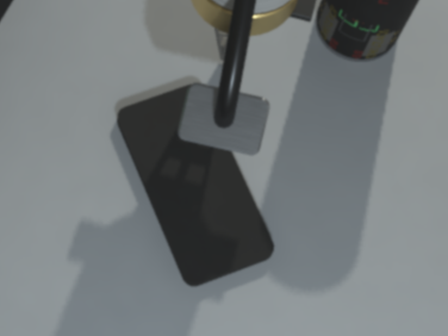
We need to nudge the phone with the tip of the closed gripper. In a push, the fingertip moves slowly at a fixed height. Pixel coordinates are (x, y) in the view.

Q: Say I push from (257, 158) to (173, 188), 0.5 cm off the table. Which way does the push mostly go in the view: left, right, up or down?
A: left

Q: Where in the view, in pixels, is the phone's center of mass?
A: (193, 182)

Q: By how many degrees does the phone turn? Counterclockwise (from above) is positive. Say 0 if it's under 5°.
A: 0
